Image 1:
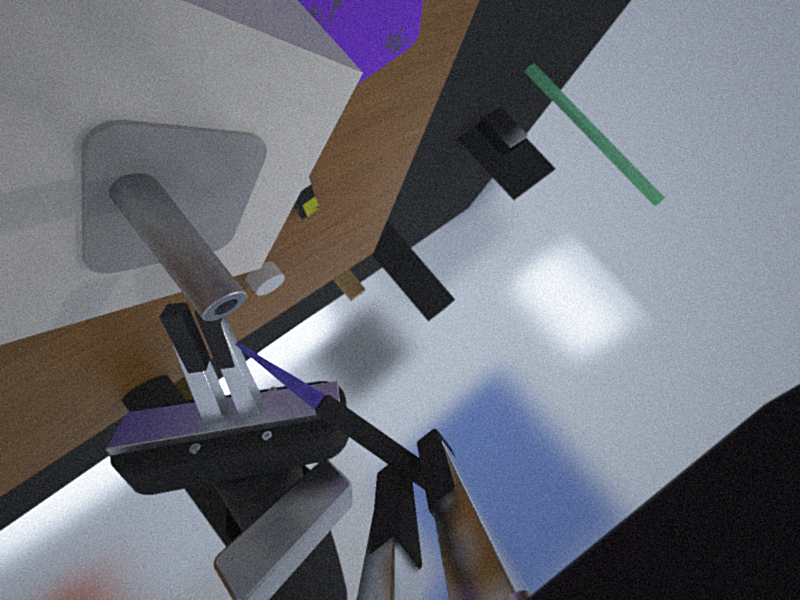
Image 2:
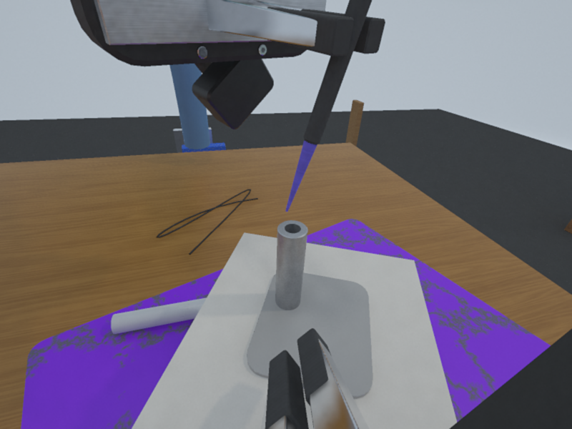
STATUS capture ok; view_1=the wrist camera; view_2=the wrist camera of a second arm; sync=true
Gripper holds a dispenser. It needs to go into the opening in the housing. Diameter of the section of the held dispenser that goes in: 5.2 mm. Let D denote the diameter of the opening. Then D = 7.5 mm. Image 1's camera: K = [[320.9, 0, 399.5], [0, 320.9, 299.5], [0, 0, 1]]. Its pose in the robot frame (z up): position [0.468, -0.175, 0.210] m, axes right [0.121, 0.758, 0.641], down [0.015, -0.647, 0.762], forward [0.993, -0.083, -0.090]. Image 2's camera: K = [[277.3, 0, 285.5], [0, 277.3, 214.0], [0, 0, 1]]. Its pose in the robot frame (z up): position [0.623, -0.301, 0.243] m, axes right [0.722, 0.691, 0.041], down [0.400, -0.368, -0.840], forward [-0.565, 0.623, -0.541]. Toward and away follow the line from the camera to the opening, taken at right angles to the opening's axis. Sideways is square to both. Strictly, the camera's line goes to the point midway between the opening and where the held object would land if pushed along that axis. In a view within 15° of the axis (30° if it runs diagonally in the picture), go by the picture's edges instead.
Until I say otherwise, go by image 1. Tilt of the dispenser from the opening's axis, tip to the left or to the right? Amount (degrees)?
Left, 16 degrees
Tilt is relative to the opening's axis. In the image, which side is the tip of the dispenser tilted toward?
Left
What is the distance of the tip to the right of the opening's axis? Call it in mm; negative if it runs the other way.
-4
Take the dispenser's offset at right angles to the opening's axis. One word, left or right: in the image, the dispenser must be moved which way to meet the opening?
right
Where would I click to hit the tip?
(236, 343)
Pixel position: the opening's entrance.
(226, 307)
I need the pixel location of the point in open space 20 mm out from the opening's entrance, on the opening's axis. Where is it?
(266, 359)
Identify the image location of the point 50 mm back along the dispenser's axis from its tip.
(373, 440)
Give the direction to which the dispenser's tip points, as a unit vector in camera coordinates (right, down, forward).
[-0.81, -0.58, -0.02]
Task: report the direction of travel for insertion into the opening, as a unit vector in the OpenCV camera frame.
[-0.64, -0.76, 0.09]
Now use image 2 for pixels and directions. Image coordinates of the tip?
(286, 211)
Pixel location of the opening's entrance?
(292, 228)
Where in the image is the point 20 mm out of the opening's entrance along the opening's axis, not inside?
(295, 188)
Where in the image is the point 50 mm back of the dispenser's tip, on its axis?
(330, 86)
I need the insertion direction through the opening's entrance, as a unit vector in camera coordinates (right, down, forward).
[-0.04, 0.84, 0.54]
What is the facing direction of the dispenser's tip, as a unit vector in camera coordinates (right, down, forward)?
[-0.30, 0.84, 0.45]
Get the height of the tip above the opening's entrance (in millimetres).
11 mm
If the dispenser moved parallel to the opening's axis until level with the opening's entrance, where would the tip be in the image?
(285, 231)
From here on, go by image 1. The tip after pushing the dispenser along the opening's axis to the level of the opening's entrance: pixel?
(215, 315)
